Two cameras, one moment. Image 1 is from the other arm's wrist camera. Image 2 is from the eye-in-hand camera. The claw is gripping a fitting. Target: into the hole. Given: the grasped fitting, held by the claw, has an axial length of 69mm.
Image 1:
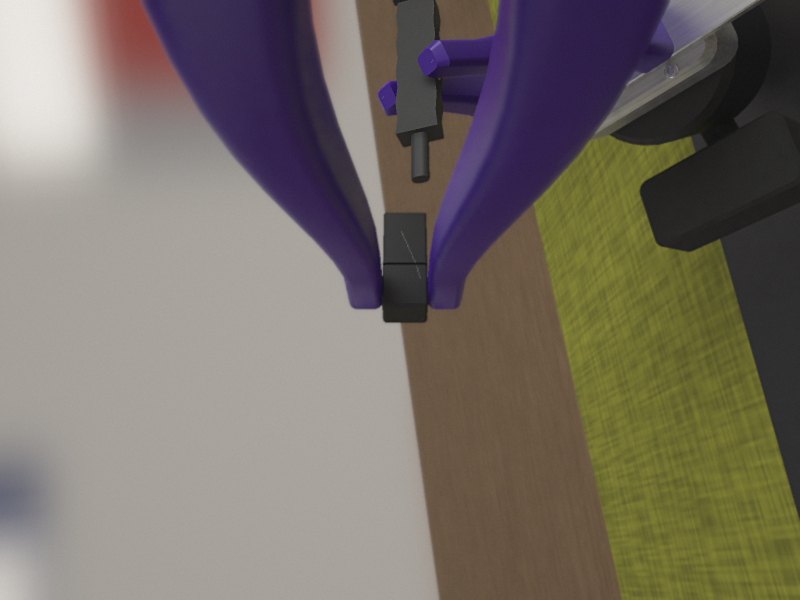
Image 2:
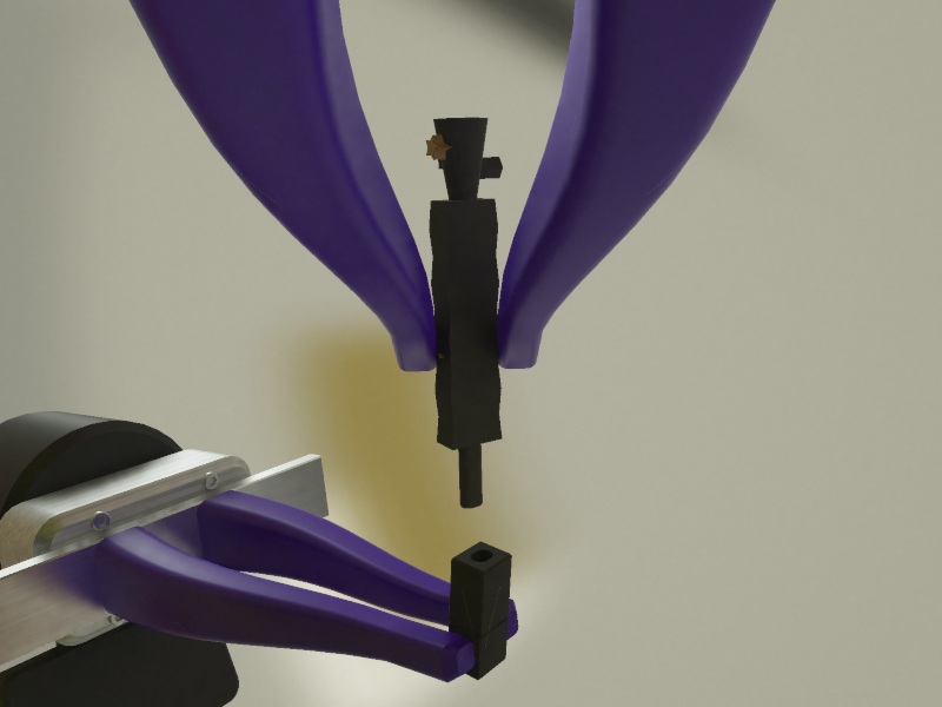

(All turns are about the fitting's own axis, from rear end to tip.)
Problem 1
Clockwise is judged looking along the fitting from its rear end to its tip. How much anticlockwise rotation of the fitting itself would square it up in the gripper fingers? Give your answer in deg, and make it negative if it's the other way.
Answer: -32

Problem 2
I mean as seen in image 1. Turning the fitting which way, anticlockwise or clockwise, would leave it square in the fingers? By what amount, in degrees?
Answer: 32 deg anticlockwise

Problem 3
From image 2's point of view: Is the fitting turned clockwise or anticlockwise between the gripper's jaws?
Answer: anticlockwise

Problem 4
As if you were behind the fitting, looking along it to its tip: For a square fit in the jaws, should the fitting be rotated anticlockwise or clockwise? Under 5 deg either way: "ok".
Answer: clockwise
